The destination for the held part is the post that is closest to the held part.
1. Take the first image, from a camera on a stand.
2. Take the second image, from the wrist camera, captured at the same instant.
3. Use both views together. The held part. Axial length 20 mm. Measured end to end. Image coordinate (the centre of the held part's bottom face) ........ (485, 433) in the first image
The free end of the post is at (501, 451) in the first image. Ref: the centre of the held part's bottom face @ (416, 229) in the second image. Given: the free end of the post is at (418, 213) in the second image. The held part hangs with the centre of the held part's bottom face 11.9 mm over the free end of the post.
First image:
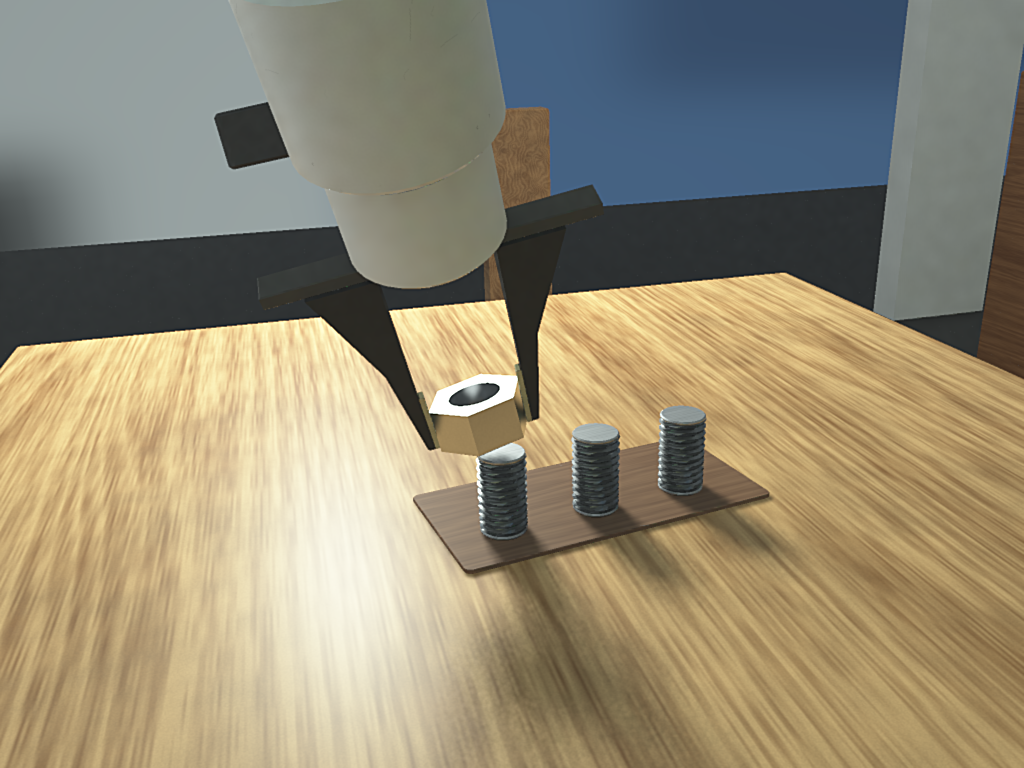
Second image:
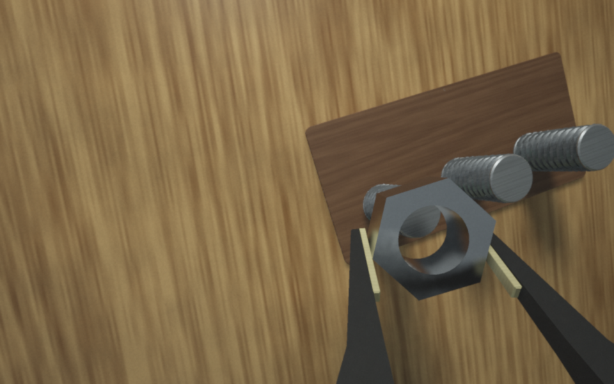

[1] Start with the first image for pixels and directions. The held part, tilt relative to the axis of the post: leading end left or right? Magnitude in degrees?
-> 12 degrees right

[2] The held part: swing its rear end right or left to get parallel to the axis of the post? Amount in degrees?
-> 12 degrees right

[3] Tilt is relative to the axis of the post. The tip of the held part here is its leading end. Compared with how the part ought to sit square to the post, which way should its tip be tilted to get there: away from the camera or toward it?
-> Toward it

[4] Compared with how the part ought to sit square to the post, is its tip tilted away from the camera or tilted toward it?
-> Away from the camera

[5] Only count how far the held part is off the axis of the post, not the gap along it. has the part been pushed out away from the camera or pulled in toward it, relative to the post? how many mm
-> pulled in toward the camera, 5.5 mm

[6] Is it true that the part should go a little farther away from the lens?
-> Yes
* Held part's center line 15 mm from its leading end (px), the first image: (477, 404)
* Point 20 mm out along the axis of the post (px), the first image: (499, 412)
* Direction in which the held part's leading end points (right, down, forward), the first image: [0.24, 0.90, 0.38]
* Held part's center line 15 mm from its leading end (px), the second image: (428, 237)
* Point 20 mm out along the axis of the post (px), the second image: (444, 219)
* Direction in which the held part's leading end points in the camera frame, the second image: [0.04, -0.07, 1.00]
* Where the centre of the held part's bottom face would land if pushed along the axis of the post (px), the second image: (403, 224)
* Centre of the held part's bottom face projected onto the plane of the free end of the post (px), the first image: (486, 457)

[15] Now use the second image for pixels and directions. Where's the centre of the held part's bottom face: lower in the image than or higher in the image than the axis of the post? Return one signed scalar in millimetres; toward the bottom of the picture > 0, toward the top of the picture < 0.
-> 6.9

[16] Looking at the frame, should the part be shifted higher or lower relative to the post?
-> Higher
